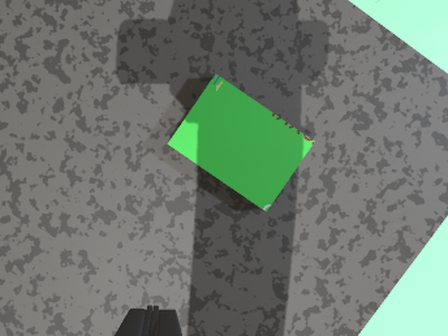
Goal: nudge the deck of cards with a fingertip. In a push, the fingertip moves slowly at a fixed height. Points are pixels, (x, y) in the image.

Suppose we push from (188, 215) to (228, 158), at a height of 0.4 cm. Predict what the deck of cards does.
It slides along with almost no turn.
